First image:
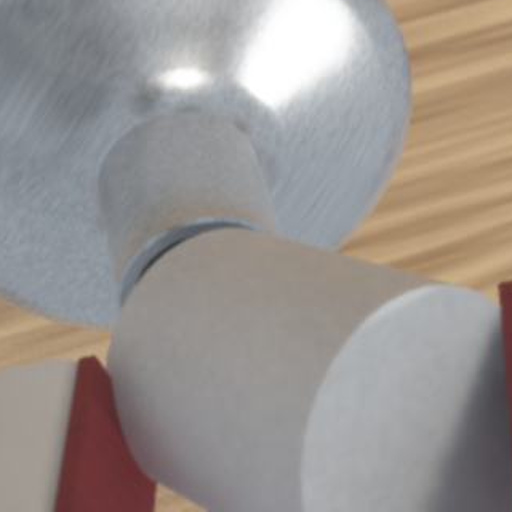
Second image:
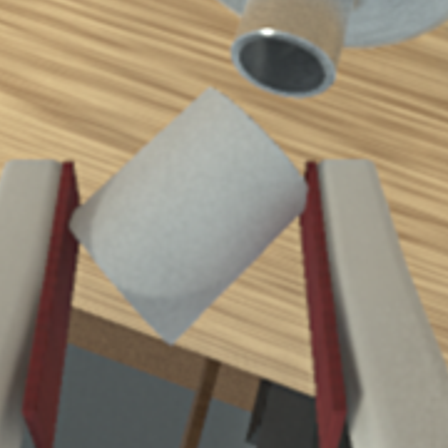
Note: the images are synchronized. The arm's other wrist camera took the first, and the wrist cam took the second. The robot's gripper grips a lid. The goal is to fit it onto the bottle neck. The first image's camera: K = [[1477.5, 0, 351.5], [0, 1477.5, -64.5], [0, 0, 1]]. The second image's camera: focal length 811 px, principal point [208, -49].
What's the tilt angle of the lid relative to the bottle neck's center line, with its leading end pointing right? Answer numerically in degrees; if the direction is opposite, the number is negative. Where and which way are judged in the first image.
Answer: -28
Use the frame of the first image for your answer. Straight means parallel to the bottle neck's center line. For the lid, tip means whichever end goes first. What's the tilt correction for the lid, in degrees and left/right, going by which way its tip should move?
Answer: 28° right
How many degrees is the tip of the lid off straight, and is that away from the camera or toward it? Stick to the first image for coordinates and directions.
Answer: 21°, away from the camera
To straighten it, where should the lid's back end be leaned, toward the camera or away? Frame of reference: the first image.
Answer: It should be leaned away from the camera.
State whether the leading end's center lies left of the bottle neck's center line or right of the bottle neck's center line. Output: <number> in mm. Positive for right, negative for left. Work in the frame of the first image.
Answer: 0
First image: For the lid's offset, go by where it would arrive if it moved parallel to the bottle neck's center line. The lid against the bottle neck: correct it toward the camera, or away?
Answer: away
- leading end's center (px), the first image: [219, 358]
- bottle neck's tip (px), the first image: [206, 291]
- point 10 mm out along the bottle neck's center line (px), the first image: [222, 358]
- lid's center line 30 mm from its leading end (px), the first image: [423, 441]
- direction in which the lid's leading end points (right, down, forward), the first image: [-0.61, 0.01, 0.79]
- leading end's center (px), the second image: [259, 143]
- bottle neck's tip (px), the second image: [281, 66]
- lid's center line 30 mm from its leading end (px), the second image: [121, 277]
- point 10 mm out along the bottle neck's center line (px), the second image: [267, 115]
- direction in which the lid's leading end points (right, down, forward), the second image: [0.73, -0.63, 0.26]
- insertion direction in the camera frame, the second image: [0.29, -0.71, 0.65]
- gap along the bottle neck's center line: 13 mm
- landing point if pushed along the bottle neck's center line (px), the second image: [279, 77]
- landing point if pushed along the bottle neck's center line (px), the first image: [197, 267]
